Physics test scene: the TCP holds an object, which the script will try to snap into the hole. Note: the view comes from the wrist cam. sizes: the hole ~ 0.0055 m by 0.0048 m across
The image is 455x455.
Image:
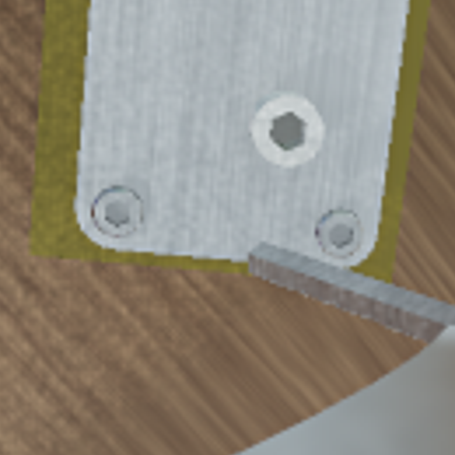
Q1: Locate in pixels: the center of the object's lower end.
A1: (262, 260)
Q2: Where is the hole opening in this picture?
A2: (288, 131)
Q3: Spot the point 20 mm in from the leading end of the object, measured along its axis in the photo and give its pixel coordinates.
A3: (336, 286)
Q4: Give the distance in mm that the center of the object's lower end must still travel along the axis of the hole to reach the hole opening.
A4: Unclear when looking along the axis: roughly 2 to 20 mm. A look from the side would settle it.
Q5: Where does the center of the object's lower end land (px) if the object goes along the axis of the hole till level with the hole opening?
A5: (259, 247)
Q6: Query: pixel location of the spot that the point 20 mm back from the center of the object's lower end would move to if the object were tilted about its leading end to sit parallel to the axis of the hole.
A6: (274, 302)
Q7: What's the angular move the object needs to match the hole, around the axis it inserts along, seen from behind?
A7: 9 degrees clockwise
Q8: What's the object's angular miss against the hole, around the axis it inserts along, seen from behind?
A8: 9 degrees counterclockwise
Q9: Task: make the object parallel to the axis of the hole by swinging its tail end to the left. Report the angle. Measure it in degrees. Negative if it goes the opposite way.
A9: 22
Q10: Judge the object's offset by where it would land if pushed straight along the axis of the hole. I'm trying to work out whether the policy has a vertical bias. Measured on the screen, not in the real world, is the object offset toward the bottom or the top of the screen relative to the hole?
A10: Bottom
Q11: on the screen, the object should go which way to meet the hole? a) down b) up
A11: b
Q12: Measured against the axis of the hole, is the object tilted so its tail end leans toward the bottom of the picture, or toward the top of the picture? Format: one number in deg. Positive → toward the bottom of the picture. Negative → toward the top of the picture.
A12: -3
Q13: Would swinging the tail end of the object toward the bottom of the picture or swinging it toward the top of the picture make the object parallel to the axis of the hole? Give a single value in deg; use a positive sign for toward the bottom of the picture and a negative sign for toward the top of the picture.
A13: 3
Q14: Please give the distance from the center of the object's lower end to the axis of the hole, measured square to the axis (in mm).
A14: 16
